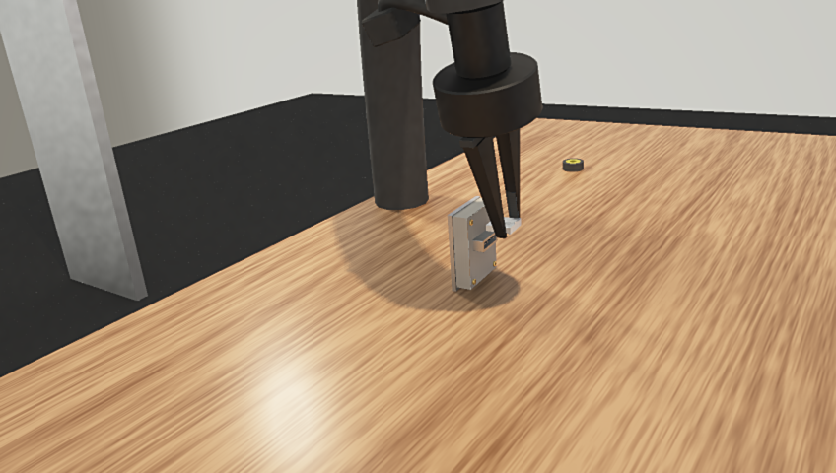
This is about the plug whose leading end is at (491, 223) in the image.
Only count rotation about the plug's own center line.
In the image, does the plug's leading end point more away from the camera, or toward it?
away
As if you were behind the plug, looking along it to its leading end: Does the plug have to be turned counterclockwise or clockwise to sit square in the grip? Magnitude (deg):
counterclockwise, 14.3°
